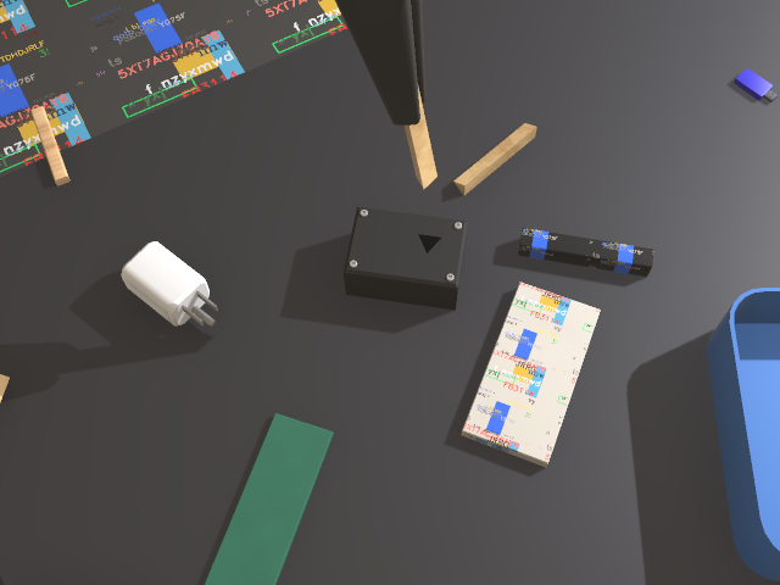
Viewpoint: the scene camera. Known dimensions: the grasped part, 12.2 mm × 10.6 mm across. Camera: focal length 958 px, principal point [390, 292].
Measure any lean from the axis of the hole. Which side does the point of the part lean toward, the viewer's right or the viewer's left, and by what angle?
The viewer's right, 11.2°
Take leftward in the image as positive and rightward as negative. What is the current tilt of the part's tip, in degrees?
-11.2°
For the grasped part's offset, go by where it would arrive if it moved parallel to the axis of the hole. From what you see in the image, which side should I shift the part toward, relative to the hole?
The right
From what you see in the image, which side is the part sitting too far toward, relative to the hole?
The left
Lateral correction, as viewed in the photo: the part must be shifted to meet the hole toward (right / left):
Right
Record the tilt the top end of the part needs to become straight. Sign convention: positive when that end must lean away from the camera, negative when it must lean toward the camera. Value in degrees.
-14.1°
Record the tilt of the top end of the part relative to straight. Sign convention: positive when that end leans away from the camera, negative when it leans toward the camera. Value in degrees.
14.1°
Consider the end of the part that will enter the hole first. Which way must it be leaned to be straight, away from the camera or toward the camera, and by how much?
Away from the camera, 14.1°
